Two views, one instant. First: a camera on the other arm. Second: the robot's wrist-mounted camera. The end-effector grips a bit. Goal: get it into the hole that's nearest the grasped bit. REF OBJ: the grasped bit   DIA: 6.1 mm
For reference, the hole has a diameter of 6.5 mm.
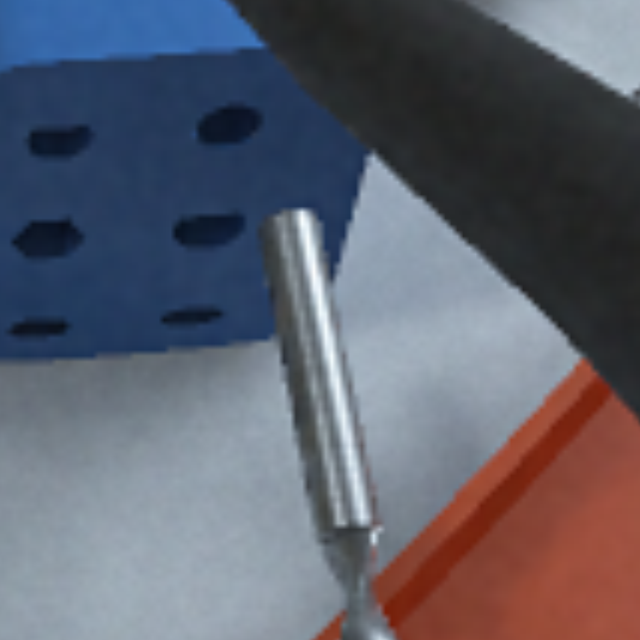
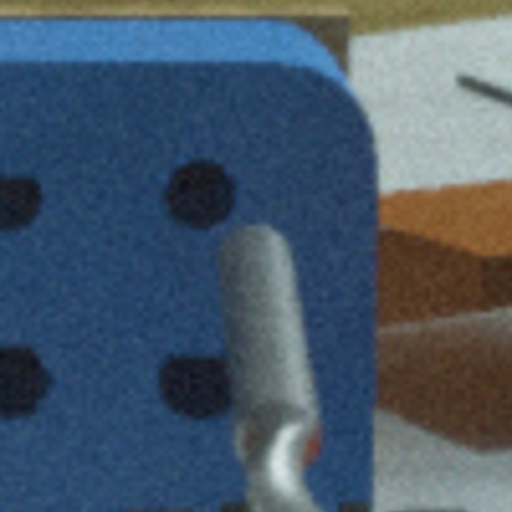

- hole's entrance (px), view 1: [229, 127]
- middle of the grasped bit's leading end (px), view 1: [286, 219]
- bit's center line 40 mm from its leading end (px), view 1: [360, 598]
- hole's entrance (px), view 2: [201, 196]
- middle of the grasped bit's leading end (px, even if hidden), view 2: [254, 255]
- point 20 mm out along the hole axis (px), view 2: [206, 243]
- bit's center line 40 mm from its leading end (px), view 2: [283, 484]
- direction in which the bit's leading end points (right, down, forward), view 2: [-0.07, -0.36, 0.93]
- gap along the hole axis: 9.9 mm
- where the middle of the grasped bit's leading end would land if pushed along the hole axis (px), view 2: [249, 231]
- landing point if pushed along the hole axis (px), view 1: [266, 144]
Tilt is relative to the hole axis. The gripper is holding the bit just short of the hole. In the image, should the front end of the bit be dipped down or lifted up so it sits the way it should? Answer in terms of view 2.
down
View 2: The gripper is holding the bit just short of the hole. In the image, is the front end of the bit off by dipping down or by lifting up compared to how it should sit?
up
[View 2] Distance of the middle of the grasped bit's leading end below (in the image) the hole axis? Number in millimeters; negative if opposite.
3.3
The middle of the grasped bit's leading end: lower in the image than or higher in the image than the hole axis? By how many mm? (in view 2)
lower, 3.3 mm
